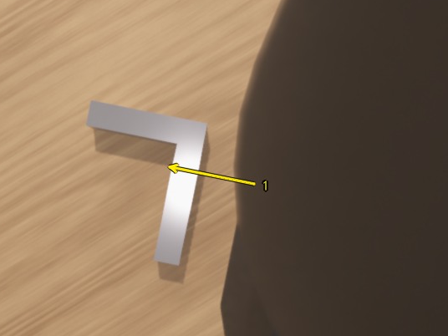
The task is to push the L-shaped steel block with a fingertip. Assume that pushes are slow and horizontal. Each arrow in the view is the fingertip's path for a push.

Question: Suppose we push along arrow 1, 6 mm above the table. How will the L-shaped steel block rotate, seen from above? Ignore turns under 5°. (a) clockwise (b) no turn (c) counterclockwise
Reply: b
